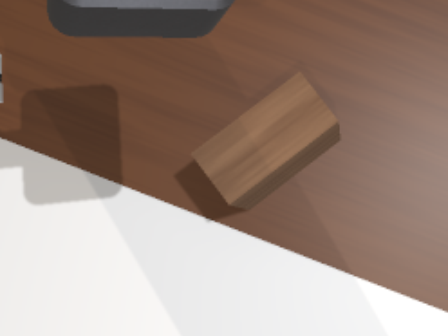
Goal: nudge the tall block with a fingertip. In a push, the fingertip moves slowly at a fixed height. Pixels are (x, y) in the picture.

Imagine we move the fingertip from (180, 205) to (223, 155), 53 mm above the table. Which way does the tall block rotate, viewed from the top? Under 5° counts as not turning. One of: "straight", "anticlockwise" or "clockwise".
clockwise
